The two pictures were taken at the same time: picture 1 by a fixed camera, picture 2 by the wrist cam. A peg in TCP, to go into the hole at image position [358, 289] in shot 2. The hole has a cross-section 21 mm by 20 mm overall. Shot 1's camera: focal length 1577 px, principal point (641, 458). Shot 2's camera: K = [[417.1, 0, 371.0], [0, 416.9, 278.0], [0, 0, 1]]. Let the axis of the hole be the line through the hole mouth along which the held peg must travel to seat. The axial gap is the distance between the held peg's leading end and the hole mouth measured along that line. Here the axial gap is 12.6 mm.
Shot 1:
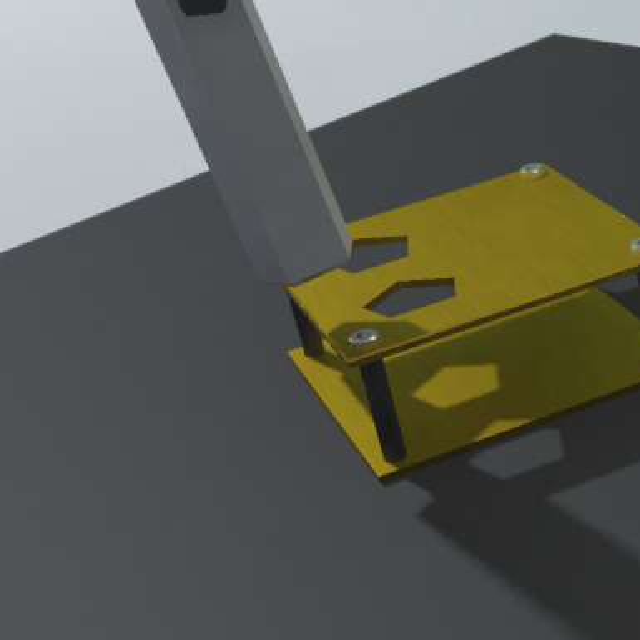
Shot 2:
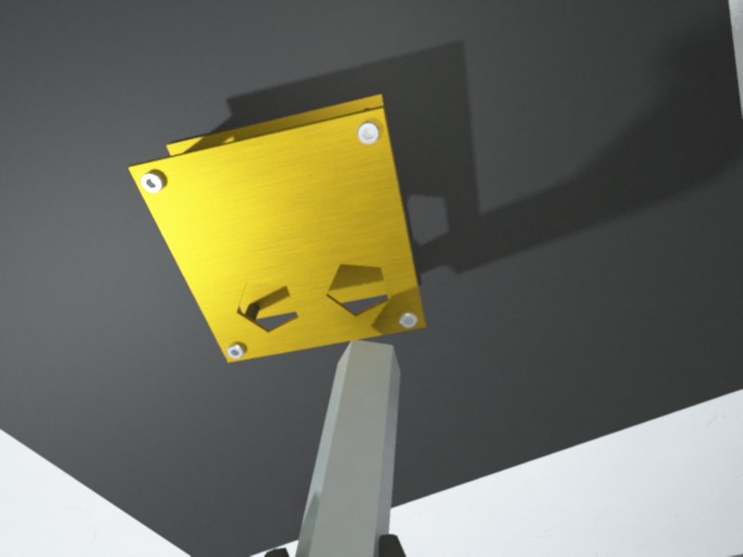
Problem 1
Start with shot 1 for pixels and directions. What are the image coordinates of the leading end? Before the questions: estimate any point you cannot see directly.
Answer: (312, 269)
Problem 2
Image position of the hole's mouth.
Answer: (413, 297)
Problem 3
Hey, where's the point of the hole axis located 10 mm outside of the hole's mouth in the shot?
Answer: (403, 253)
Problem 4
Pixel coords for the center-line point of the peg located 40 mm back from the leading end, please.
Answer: (231, 79)
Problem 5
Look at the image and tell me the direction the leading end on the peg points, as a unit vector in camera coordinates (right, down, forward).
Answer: [0.30, 0.86, 0.41]
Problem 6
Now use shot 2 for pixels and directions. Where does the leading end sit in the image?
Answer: (370, 358)
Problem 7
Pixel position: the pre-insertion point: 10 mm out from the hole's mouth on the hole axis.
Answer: (357, 306)
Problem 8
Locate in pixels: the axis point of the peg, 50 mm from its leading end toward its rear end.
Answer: (346, 522)
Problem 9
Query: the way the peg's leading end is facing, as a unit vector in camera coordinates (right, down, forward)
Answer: [0.11, -0.61, 0.78]
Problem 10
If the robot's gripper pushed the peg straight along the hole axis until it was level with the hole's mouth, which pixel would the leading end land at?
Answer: (370, 334)
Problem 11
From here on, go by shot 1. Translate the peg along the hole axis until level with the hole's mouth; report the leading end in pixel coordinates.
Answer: (327, 325)
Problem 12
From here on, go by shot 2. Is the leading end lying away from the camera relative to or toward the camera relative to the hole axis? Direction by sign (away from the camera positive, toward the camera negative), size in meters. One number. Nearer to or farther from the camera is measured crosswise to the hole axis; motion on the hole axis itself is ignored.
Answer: 0.018
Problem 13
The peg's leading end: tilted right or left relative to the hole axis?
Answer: Right
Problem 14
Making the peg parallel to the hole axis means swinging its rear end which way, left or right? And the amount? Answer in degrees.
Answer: Right, 6°
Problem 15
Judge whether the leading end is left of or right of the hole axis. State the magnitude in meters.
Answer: Right, 0.004 m
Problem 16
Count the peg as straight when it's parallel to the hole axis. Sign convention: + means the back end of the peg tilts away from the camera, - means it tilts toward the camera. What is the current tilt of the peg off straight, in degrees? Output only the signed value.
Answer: +8
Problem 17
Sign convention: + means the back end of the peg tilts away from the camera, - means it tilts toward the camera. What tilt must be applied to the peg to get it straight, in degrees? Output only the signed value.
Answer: -8
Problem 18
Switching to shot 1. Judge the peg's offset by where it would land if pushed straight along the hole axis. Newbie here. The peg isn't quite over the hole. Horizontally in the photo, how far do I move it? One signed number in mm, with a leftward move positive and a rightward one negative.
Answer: -19 mm
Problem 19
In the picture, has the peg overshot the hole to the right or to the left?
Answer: It has overshot to the left.
